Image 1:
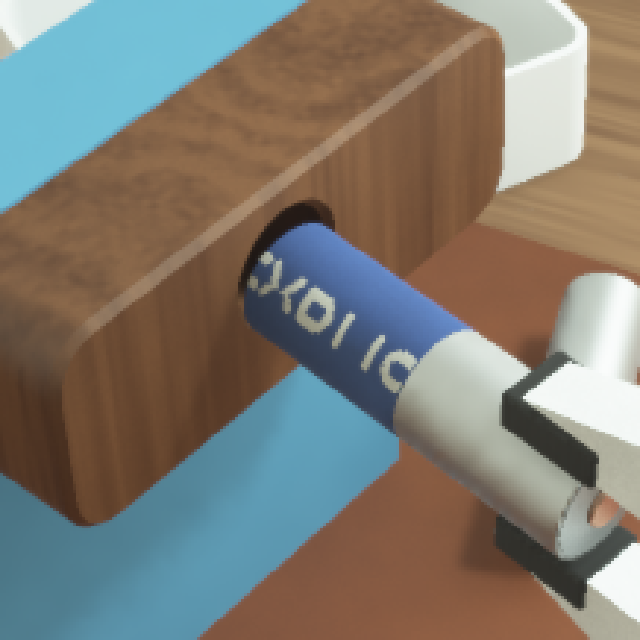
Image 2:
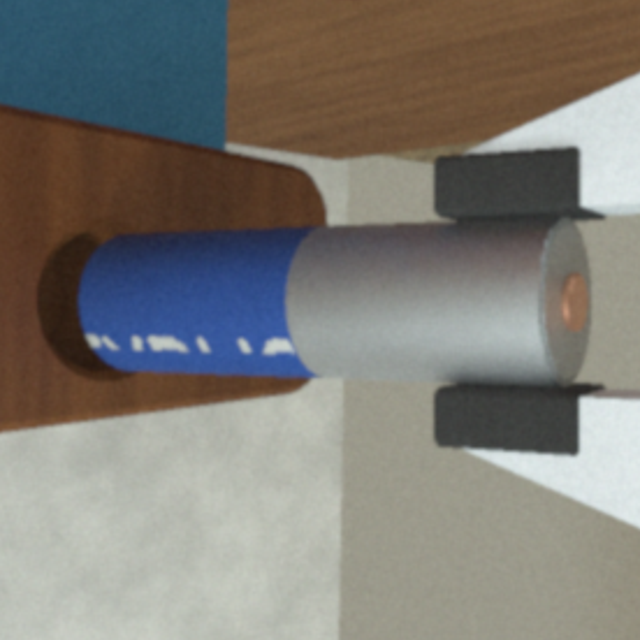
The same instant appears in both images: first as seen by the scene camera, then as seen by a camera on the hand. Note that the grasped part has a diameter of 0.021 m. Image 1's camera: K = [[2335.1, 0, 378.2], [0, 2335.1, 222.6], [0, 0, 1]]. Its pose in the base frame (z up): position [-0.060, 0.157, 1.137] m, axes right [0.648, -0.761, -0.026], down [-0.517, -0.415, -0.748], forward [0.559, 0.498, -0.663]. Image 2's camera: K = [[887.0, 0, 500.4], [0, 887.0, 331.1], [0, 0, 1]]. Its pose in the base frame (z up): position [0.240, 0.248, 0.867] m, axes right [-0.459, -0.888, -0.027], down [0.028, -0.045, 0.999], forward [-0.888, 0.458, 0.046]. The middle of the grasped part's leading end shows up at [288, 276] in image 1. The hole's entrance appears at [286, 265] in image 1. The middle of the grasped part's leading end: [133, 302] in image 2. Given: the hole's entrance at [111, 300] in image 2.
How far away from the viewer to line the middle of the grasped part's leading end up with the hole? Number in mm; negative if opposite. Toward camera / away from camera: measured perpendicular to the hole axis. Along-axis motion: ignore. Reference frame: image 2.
-2.1
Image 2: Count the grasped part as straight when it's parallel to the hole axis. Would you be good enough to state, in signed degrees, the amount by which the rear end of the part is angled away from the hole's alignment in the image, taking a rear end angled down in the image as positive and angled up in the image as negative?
-1.9°
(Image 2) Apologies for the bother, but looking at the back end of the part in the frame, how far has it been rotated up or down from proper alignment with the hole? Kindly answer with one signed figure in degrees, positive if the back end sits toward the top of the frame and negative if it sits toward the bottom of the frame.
+1.9°
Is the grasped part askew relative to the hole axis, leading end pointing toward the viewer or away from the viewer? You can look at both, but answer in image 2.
toward
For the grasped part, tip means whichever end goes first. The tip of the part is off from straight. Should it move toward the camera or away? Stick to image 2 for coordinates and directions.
away
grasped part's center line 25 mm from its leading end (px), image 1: [393, 352]
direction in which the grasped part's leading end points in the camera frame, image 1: [-0.70, -0.48, 0.53]
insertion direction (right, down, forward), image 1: [-0.76, -0.42, 0.50]
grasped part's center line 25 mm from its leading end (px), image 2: [268, 302]
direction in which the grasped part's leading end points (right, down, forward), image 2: [-0.93, -0.01, 0.38]
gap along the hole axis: 2.2 mm
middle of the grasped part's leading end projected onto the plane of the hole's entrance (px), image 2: [123, 301]
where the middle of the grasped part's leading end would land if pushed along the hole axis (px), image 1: [278, 271]
